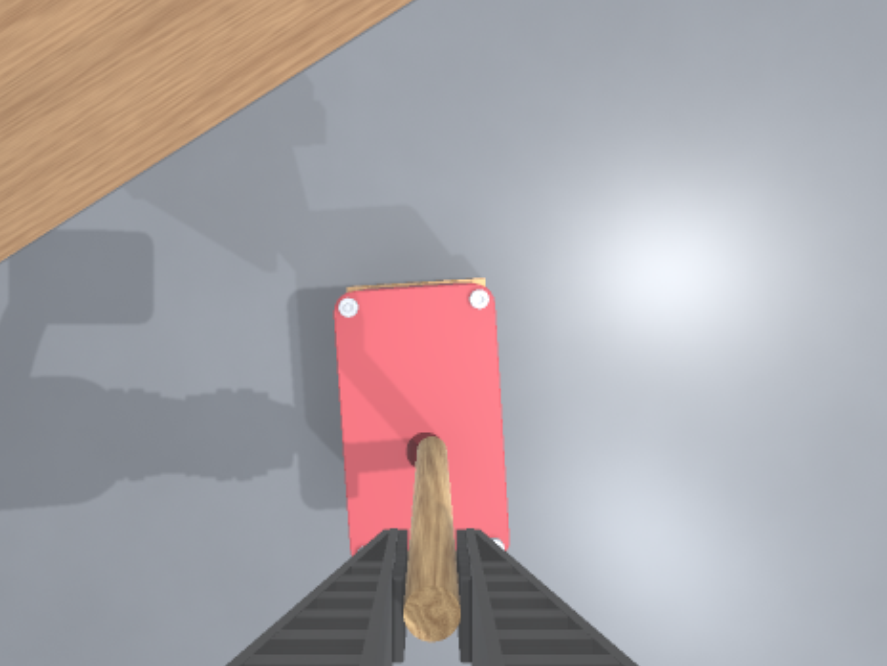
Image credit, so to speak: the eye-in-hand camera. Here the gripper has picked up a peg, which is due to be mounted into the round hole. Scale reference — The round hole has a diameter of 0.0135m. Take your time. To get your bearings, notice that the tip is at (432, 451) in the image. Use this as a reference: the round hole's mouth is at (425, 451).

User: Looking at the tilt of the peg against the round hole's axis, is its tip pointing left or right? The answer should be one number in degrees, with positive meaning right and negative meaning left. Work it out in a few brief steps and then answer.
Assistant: Tip at (432, 451)
50 mm back along its center line: (432, 521)
If it were straight, that would be at (432, 521)
The difference has a component of 0.0 px left
At about 4.04 px/mm, that's 0.0 / 4.04 = 0.0 mm
Its rear end leans asin(0.0 / 50) = 0° that way
=> 0
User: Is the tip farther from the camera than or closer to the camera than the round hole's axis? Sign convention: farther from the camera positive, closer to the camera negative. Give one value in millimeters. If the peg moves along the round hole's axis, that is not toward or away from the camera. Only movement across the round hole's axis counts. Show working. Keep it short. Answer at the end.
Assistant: Tip at (432, 451), round hole at (425, 451)
Gap along the axis ≈ 0.2 mm
Pushed straight in, it lands at (432, 451)
Its miss has a component of 0.4 px closer to the camera
Scale that way ≈ 2.86 px/mm
Offset = 0.4 / 2.86 = 0.1 mm
=> -0.1
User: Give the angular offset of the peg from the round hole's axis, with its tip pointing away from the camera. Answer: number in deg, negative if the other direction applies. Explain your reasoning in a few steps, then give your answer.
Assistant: Tip at (432, 451)
50 mm back along its center line: (432, 521)
If it were straight, that would be at (432, 521)
The difference has a component of 0.0 px closer to the camera
At about 3.99 px/mm, that's 0.0 / 3.99 = 0.0 mm
Its rear end leans asin(0.0 / 50) = 0° that way
=> 0
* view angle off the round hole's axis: 19°
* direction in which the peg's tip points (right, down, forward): [0.00, -0.03, 1.00]
